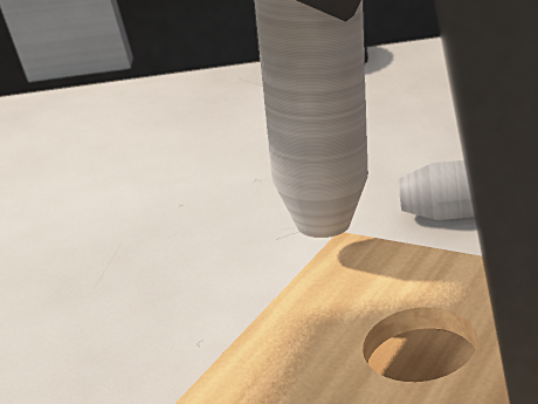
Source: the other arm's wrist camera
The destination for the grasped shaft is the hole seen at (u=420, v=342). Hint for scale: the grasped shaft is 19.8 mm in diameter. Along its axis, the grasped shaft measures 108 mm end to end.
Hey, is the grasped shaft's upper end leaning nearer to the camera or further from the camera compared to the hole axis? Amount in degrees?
2.6 deg further
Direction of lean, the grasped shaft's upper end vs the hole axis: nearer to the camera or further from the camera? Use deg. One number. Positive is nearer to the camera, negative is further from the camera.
-2.6
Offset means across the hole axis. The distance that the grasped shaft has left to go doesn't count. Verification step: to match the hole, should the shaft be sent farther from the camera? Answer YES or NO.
NO
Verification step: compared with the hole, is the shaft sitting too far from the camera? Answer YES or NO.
YES
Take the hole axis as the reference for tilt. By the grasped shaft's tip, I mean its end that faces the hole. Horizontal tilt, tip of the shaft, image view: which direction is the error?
Left
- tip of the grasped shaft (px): (323,225)
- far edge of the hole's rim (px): (412,308)
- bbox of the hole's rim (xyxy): [363, 307, 477, 381]
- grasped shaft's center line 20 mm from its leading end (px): (318,139)
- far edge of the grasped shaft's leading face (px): (322,213)
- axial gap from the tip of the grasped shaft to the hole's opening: 7.5 mm
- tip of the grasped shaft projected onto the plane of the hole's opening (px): (328,253)
